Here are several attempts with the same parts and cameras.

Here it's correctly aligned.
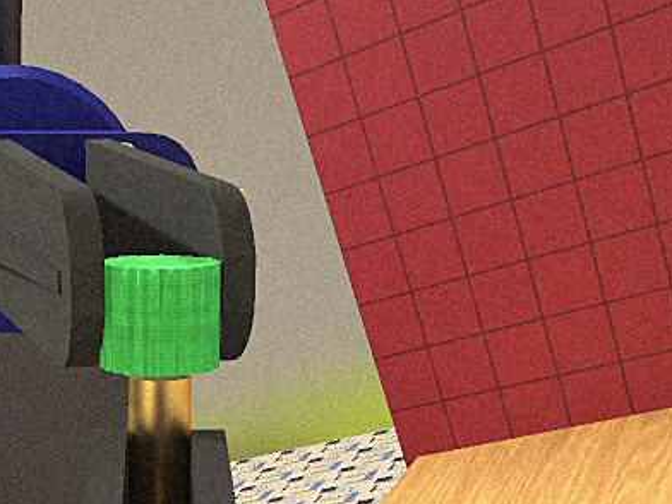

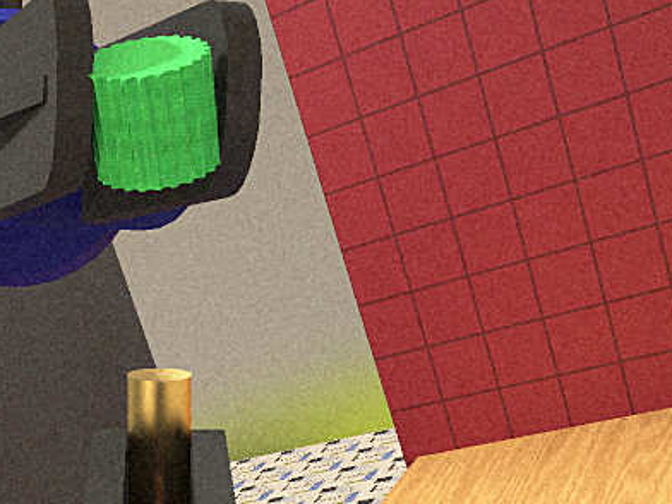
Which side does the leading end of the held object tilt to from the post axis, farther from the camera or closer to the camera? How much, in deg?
Farther, 19 degrees
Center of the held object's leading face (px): x=159, y=165
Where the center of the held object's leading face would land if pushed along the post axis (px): x=159, y=374
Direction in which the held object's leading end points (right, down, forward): [0.14, 0.79, 0.60]
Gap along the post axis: 26.5 mm

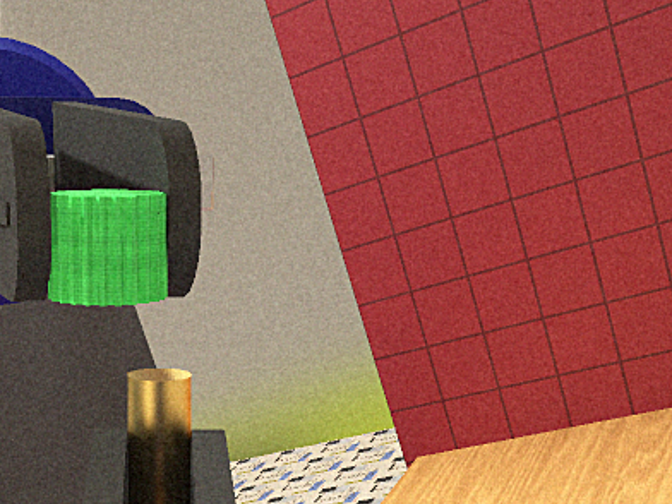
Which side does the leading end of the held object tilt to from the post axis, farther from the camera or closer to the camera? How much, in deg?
0 degrees
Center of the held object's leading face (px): x=107, y=297
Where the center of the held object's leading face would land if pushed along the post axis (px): x=108, y=368
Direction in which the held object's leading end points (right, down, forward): [0.00, 0.95, 0.31]
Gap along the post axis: 9.6 mm

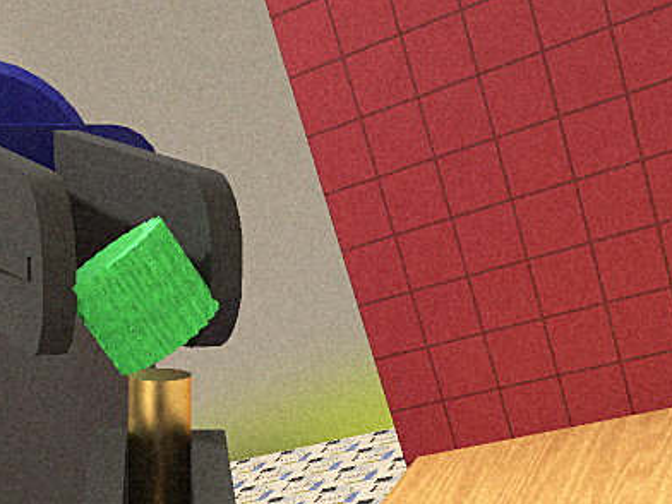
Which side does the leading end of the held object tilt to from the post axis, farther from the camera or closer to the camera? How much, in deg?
Farther, 5 degrees
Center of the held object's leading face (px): x=169, y=338
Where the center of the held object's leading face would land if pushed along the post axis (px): x=169, y=373
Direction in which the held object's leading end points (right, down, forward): [0.57, 0.76, 0.33]
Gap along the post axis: 4.6 mm

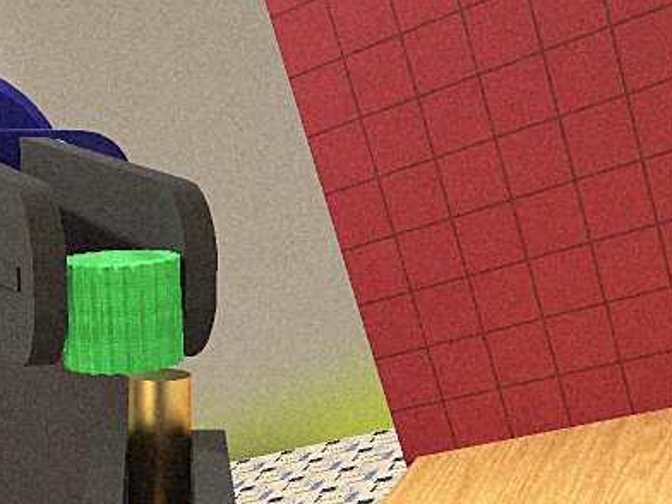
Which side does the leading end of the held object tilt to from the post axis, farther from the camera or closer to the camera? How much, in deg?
Farther, 1 degree
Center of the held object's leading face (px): x=123, y=361
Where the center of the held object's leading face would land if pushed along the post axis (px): x=124, y=374
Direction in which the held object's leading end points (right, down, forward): [0.04, 0.94, 0.33]
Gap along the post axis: 1.8 mm

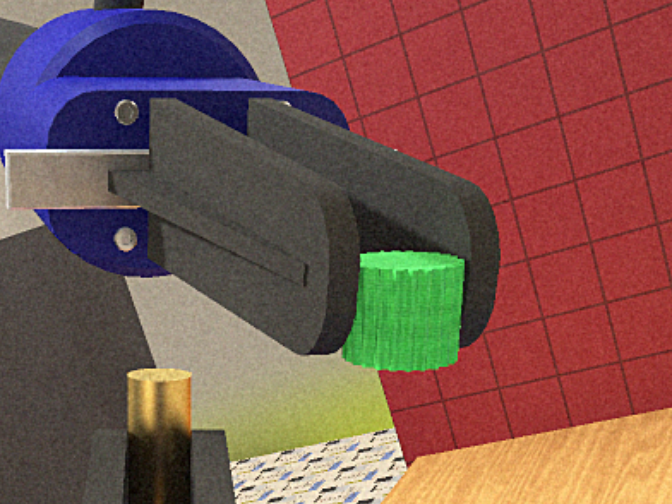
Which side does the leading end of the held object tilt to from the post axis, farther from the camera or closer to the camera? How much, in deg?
Farther, 3 degrees
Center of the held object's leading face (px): x=399, y=357
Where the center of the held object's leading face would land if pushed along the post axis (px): x=398, y=361
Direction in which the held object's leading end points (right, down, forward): [0.02, 0.93, 0.36]
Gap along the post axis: 0.6 mm

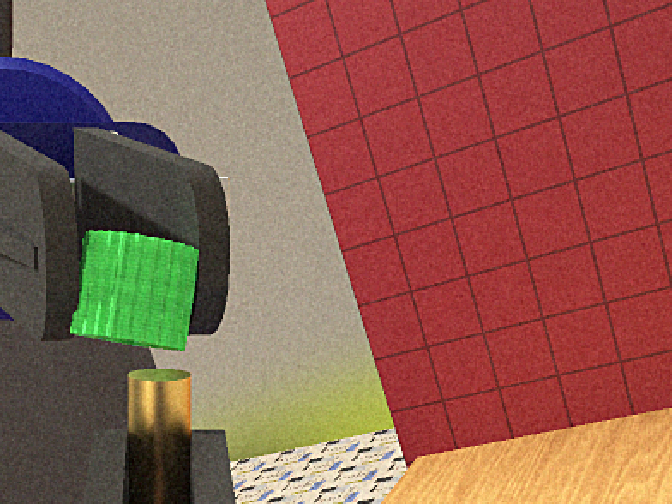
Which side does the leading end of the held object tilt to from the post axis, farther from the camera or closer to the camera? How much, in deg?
Closer, 13 degrees
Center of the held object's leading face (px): x=127, y=341
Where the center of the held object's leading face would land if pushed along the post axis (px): x=127, y=366
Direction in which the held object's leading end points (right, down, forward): [-0.15, 0.98, 0.10]
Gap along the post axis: 3.4 mm

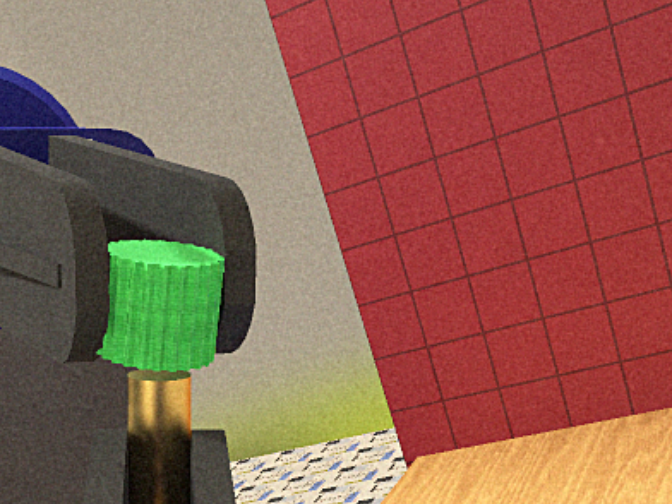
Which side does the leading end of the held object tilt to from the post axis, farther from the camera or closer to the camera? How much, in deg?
Farther, 5 degrees
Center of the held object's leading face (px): x=154, y=353
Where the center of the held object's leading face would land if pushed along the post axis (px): x=154, y=372
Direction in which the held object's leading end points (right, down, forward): [-0.09, 0.91, 0.40]
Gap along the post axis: 2.6 mm
